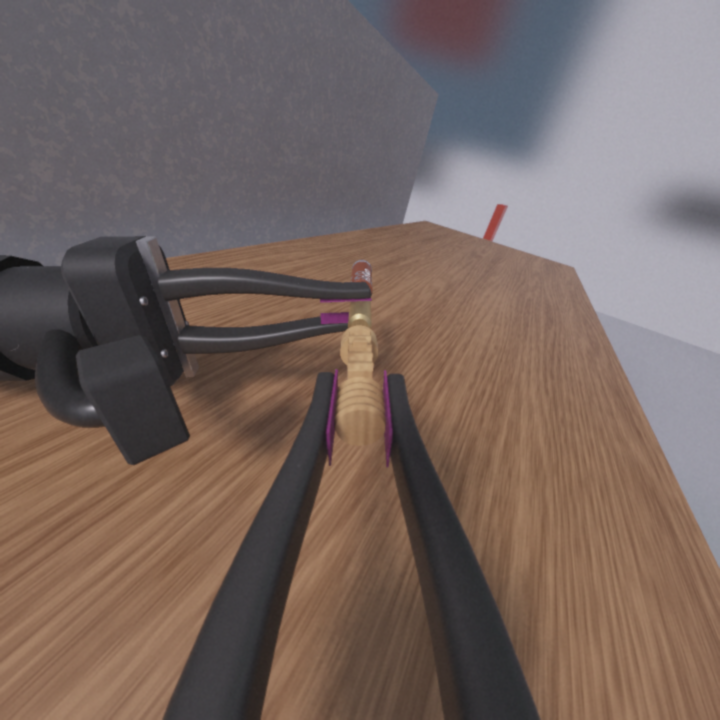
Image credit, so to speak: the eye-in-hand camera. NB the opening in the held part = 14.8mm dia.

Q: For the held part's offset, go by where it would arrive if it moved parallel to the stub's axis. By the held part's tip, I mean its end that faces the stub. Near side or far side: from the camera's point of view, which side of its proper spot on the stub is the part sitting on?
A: Near side
